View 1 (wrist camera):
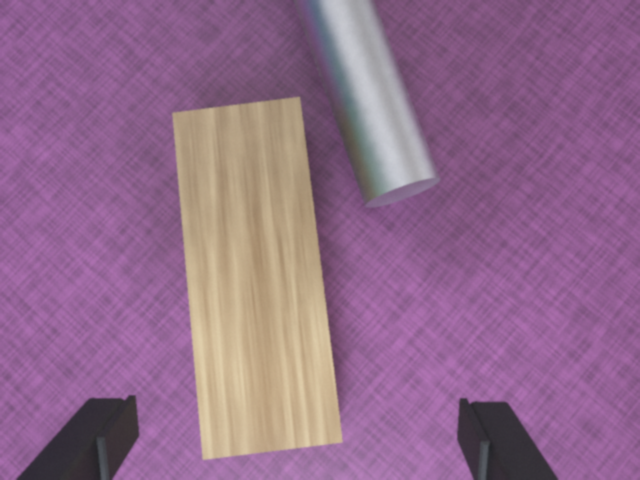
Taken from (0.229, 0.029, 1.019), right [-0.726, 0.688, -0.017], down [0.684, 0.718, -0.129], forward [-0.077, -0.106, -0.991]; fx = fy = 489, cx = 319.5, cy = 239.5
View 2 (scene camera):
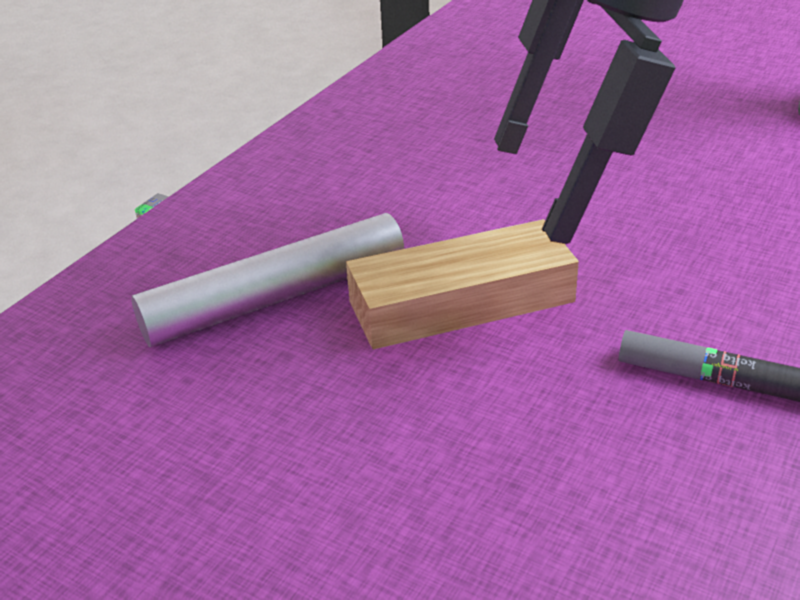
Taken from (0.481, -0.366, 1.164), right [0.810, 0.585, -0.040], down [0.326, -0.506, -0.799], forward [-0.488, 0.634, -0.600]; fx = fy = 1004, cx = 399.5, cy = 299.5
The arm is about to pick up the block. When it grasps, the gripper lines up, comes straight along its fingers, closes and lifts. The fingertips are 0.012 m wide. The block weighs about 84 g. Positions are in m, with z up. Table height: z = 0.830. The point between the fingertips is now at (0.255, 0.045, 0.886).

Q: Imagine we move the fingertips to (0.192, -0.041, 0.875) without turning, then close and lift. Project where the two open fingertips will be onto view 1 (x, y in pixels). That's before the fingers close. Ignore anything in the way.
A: (126, 59) and (394, 58)

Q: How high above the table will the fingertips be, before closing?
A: 0.045 m

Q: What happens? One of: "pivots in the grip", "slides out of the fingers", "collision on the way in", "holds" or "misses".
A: misses
